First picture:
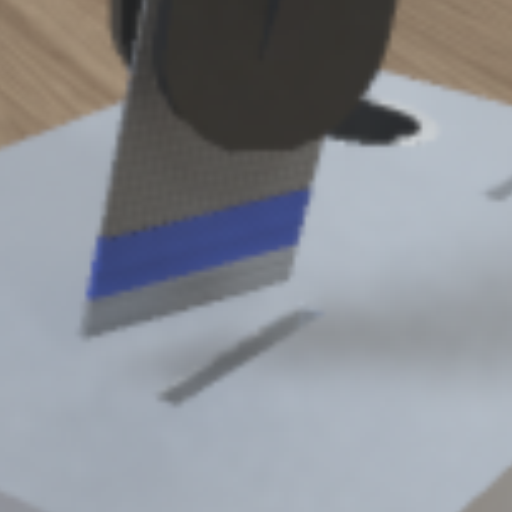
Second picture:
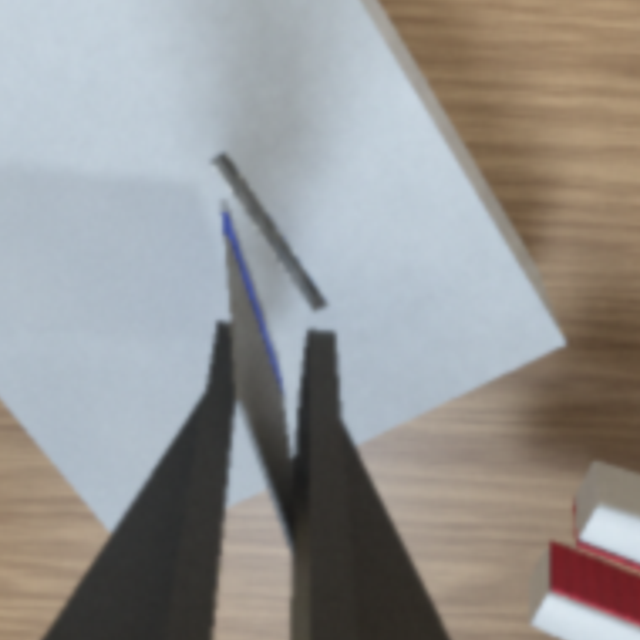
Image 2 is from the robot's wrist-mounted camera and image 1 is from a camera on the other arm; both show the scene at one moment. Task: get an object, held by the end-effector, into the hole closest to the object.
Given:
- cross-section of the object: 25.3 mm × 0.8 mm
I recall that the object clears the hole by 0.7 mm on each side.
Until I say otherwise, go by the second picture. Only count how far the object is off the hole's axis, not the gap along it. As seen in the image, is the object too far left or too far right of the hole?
Too far left
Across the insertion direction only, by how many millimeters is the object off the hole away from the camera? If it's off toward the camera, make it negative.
+5.1 mm
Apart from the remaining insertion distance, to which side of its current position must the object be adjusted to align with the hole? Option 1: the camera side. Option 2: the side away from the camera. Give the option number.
1
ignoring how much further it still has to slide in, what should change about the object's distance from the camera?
make it closer
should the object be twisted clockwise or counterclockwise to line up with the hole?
counterclockwise
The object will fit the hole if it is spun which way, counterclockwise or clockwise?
counterclockwise
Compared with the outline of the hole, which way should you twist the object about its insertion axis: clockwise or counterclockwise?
Twist it counterclockwise.
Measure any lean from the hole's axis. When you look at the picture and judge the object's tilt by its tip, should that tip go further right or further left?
The tip should go further right.
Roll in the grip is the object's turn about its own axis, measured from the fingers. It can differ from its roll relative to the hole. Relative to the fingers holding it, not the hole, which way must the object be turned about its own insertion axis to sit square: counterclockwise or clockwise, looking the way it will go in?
Clockwise
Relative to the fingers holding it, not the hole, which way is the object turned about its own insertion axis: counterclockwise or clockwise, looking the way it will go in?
Counterclockwise
